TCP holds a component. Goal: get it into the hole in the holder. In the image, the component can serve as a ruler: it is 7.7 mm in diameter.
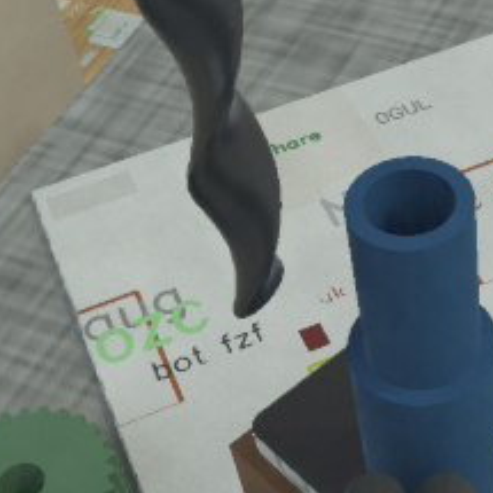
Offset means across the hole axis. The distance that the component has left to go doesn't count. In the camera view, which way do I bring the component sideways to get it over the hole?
To the right
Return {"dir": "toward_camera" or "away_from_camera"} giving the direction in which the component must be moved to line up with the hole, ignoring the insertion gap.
{"dir": "away_from_camera"}
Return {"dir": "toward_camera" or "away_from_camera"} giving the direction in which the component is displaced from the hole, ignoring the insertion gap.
{"dir": "toward_camera"}
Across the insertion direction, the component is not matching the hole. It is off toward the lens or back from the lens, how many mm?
Toward the lens, 8.1 mm.
